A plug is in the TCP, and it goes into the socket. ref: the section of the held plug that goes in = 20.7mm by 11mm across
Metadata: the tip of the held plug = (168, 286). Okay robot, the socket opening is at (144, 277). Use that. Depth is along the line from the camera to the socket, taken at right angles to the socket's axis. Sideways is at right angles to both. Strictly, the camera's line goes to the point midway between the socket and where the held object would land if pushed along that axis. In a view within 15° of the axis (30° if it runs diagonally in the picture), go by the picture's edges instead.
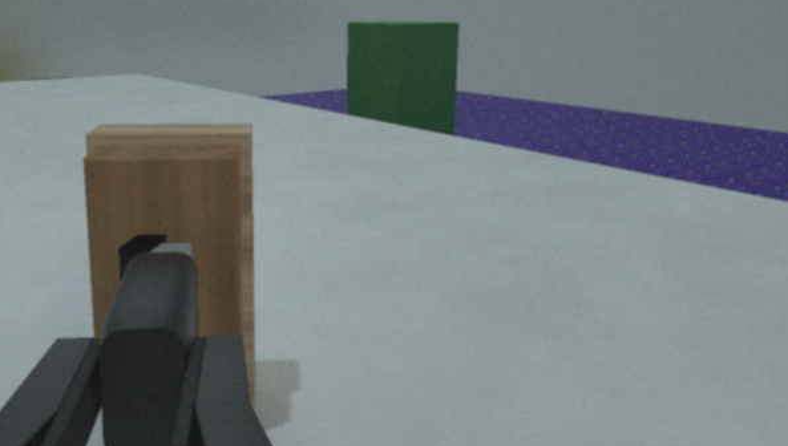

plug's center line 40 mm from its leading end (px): (148, 374)
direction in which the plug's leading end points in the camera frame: [-0.12, -0.15, 0.98]
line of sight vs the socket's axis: 24 deg
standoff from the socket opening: 5.5 mm
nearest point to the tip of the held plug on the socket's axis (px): (139, 286)
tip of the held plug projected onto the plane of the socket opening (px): (171, 277)
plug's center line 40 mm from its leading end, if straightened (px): (135, 381)
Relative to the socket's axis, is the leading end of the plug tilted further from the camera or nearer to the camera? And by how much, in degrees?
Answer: further, 3 deg
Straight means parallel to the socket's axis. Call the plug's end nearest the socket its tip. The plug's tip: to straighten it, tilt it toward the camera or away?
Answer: Toward, by 3°.
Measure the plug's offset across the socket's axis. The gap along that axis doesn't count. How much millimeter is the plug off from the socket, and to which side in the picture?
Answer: 6.0 mm to the right
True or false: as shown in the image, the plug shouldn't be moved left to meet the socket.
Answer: False
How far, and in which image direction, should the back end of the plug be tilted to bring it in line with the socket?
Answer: 2° to the left
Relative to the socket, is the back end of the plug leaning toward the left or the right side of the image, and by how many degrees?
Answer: Toward the right side, 2 degrees
